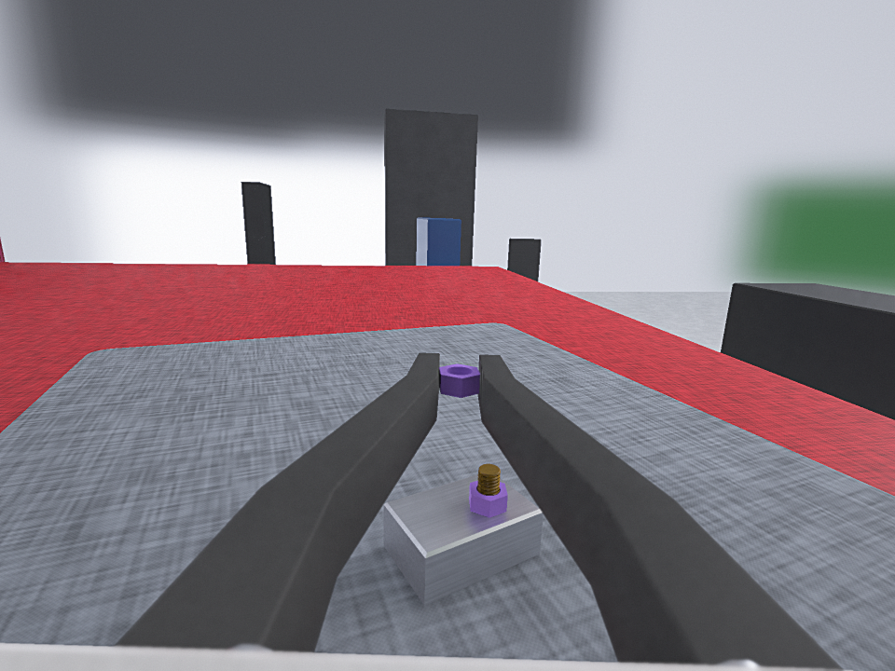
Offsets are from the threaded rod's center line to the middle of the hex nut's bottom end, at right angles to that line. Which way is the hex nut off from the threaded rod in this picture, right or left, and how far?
Left, 11.7 mm
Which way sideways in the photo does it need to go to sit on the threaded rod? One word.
right
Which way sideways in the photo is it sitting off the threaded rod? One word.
left
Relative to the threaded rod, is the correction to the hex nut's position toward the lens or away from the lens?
Away from the lens
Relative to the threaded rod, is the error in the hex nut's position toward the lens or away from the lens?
Toward the lens
